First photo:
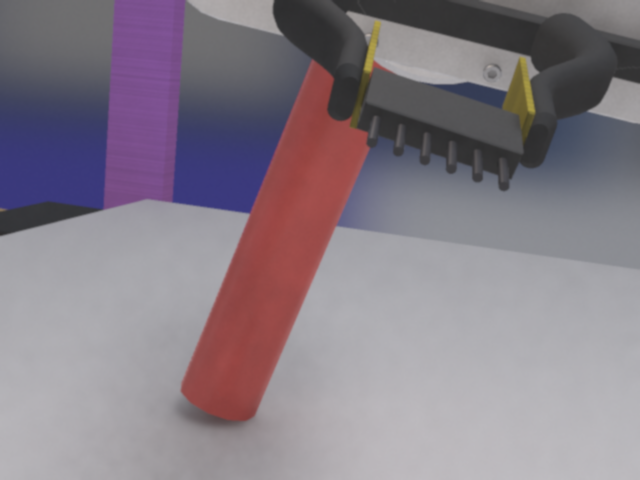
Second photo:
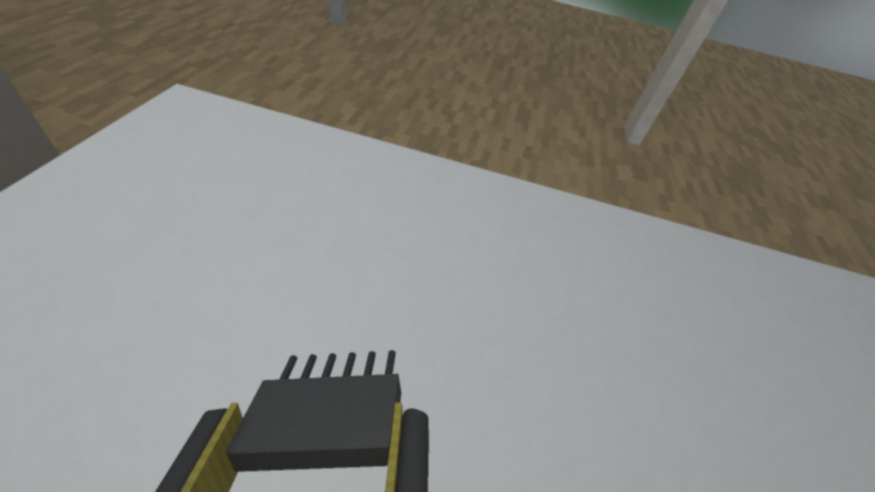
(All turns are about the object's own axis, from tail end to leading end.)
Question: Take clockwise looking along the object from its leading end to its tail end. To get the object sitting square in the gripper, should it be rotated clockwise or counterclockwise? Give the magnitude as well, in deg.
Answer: counterclockwise, 4.4°
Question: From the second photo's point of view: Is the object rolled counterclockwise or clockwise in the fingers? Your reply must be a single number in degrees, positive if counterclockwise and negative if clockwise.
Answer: +4.4
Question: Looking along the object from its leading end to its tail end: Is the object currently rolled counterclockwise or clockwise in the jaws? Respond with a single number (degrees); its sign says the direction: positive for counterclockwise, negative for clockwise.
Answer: -4.4
